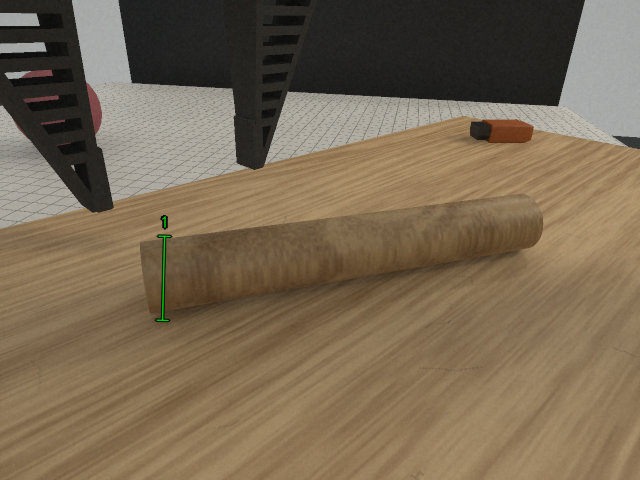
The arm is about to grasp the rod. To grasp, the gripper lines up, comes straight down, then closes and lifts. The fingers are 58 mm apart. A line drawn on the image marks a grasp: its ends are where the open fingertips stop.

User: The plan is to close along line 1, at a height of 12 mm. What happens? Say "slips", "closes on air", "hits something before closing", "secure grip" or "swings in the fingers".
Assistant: secure grip

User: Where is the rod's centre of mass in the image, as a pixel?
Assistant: [359, 245]
